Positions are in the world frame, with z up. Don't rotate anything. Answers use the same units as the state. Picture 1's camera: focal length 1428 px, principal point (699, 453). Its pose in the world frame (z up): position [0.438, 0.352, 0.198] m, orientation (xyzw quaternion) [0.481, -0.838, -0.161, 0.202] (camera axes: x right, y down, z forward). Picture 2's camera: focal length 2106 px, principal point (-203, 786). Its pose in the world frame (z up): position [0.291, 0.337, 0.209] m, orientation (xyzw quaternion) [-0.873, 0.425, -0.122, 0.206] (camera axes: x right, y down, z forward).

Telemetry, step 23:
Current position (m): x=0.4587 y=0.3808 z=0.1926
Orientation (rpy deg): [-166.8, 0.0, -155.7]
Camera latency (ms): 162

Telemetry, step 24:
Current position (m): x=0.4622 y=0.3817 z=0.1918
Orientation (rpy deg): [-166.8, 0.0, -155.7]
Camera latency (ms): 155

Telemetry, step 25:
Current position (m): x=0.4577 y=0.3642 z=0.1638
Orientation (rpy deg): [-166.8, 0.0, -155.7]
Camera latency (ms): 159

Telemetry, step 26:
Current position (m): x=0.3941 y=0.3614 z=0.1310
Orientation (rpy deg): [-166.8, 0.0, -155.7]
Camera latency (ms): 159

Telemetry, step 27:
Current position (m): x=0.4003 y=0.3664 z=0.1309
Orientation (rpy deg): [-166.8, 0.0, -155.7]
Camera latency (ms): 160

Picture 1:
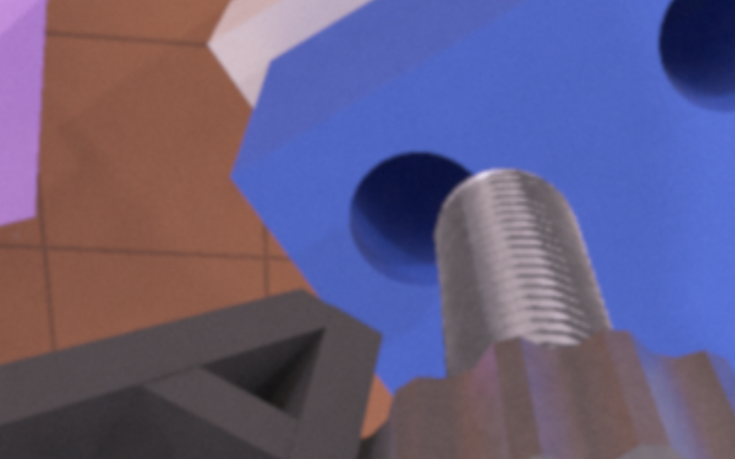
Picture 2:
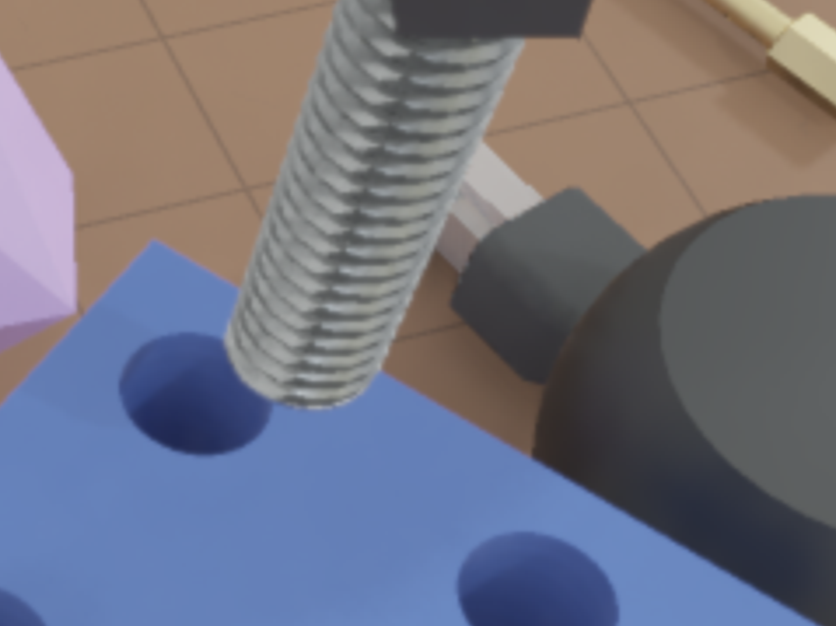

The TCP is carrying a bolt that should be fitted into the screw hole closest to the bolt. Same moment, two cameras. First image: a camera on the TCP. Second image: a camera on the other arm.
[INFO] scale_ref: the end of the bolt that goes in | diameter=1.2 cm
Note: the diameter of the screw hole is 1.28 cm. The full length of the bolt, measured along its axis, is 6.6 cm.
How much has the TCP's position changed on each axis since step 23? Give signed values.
x=-0.0584 y=-0.0144 z=-0.0617

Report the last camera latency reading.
160 ms

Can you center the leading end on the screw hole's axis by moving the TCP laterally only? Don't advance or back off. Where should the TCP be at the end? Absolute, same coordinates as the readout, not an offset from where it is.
x=0.4015 y=0.3737 z=0.1309

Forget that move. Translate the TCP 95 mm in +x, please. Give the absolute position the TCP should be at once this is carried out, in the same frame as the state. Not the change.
x=0.4953 y=0.3664 z=0.1309
